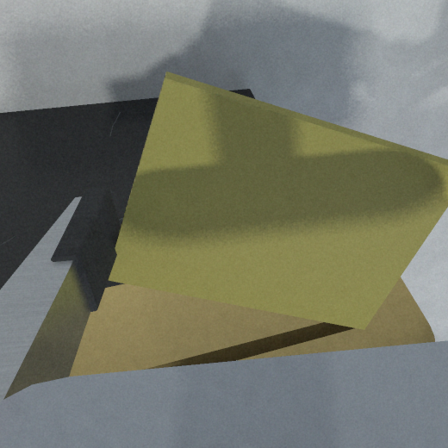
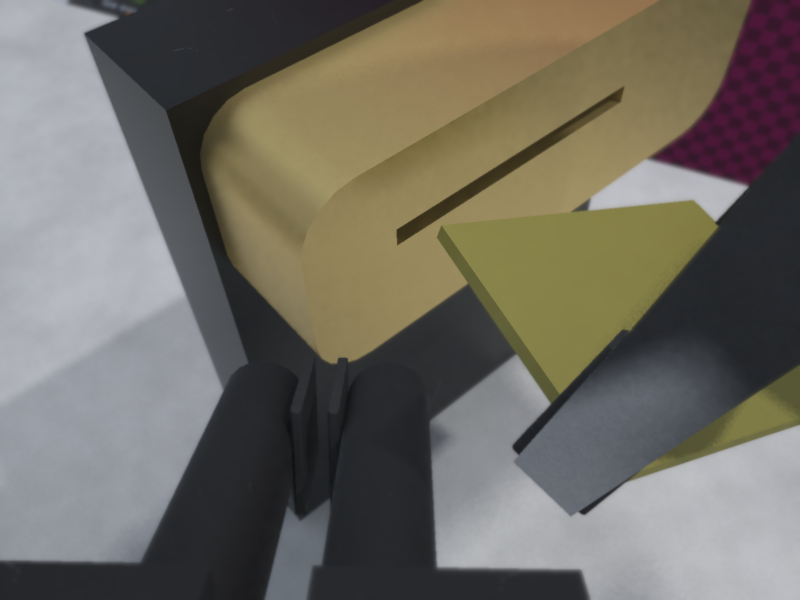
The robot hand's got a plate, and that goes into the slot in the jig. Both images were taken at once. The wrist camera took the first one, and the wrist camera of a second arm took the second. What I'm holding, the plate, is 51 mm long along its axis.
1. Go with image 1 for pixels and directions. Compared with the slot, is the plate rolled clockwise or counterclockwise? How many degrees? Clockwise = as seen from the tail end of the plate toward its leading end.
clockwise, 18 deg
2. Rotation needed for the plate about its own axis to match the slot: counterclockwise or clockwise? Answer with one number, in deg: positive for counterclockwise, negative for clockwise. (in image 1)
18
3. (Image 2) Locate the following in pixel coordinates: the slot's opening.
[518, 160]
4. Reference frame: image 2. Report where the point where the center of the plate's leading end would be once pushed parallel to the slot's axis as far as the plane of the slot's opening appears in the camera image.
[513, 171]
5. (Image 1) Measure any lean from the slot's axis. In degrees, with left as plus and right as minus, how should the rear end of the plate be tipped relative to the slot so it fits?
+14°
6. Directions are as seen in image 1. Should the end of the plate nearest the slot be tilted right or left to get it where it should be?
right
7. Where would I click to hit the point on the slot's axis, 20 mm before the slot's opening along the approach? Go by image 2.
[597, 214]
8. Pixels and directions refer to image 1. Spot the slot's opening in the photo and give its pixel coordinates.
[237, 352]
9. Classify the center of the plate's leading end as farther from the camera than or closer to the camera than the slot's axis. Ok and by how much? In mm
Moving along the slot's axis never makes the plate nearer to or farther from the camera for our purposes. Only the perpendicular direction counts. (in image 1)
farther, 2.6 mm
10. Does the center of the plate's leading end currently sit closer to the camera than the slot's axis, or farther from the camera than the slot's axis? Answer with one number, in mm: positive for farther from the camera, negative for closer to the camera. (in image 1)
2.6
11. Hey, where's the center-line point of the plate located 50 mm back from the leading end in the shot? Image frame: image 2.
[761, 429]
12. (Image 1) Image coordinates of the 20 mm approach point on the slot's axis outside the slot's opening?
[243, 302]
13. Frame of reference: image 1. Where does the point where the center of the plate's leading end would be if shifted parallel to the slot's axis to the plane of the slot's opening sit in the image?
[239, 343]
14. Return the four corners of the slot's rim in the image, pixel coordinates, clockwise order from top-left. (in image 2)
[396, 229], [624, 85], [620, 102], [397, 245]
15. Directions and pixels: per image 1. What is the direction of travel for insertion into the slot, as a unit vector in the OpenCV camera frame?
[-0.17, 0.70, 0.69]
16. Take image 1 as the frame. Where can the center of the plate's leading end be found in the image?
[244, 302]
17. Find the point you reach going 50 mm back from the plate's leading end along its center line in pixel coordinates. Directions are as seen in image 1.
[329, 129]
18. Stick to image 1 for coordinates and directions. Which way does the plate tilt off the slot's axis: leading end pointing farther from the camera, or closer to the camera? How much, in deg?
closer, 6 deg
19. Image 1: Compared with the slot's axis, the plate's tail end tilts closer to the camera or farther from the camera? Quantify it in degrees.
farther, 6 deg
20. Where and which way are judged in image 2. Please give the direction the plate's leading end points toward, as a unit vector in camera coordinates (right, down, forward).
[-0.42, -0.70, 0.58]
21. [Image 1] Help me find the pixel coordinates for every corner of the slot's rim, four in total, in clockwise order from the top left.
[101, 380], [349, 315], [355, 328], [105, 396]
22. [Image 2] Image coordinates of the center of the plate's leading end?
[576, 216]
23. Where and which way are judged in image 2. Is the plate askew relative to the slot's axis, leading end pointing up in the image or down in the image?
up
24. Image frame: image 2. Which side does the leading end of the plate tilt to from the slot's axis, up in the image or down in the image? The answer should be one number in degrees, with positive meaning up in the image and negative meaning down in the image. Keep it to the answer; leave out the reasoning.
11
